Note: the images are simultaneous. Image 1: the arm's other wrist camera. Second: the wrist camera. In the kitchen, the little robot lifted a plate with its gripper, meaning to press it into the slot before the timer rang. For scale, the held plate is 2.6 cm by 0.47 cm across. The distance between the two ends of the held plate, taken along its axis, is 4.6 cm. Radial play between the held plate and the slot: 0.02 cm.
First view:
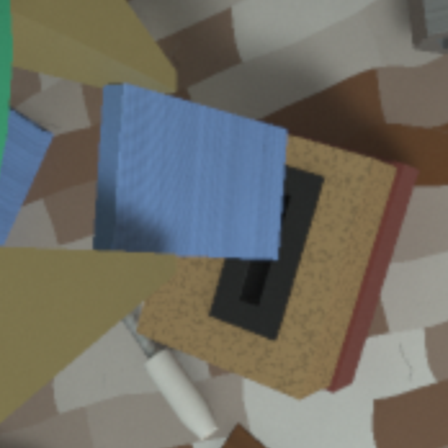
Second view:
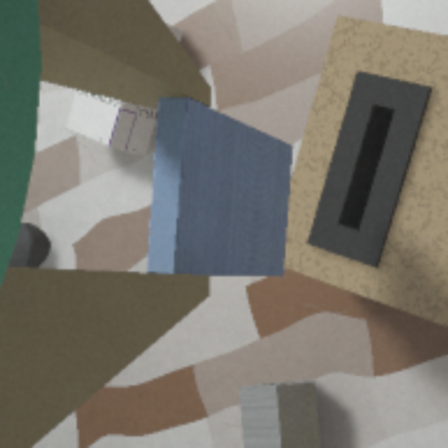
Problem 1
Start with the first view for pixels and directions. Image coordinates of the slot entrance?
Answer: (264, 248)
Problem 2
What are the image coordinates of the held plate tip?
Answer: (273, 194)
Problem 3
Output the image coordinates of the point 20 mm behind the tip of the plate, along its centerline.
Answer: (212, 184)
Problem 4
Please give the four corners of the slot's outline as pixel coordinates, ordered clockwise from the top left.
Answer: (270, 189), (290, 195), (257, 306), (238, 299)
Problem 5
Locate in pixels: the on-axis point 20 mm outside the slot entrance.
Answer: (225, 247)
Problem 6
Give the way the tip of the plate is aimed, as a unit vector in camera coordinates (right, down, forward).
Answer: [0.55, 0.02, 0.84]
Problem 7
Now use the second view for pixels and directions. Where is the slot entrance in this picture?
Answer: (366, 168)
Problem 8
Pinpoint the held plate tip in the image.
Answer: (277, 210)
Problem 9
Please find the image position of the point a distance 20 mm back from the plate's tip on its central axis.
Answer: (237, 201)
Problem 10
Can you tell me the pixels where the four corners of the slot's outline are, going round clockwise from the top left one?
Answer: (373, 105), (394, 109), (358, 230), (338, 224)
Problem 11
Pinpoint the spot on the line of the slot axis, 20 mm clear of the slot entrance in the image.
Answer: (320, 152)
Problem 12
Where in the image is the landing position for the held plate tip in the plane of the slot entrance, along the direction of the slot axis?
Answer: (323, 219)
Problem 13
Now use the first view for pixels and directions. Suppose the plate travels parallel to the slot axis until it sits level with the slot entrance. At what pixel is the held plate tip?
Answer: (306, 200)
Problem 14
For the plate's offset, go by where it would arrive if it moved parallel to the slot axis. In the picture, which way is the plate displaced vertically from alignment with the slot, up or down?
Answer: Up
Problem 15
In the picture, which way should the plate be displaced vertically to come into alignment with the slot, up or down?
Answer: Down
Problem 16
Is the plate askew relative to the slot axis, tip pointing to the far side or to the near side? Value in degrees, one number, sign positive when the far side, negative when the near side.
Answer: -11
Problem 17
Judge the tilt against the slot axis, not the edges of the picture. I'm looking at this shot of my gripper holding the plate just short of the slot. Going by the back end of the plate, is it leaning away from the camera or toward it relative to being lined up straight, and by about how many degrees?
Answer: Away from the camera, 11°
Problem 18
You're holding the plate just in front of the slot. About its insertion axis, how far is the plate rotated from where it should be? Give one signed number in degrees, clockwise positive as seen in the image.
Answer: -13°
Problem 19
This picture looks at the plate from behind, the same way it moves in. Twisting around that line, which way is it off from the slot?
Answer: Counterclockwise.
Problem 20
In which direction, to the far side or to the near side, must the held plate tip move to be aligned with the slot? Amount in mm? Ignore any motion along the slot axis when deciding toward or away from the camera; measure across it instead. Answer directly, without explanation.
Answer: 9 mm to the far side
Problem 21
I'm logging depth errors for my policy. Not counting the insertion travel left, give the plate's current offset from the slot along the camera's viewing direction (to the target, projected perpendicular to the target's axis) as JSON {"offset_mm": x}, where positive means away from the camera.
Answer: {"offset_mm": -9}
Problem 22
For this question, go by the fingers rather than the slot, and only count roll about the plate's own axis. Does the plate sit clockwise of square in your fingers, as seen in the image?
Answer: Yes
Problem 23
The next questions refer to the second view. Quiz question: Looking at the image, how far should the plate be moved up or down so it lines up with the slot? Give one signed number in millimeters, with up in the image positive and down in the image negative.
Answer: +13 mm
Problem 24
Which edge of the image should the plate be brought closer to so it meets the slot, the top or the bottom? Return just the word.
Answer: top
